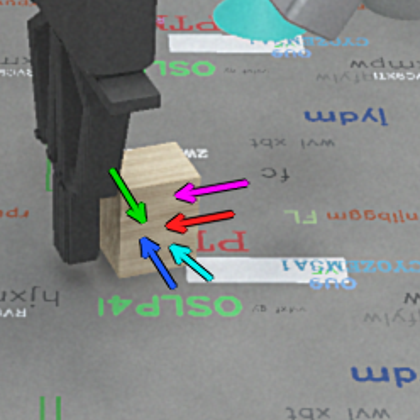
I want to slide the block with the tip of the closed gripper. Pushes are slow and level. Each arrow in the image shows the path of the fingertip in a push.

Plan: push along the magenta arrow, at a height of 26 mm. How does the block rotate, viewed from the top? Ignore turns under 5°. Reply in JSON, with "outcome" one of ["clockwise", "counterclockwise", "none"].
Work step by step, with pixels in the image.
The push goes from [245, 183] to [178, 195].
In the image, it goes mostly left.
The center of mass is at [147, 210]. Projected to the push's height, it's at [147, 200].
The push's line passes through the center of mass.
Pushing left, through the center of mass, slides it with almost no turn.
Answer: {"outcome": "none"}
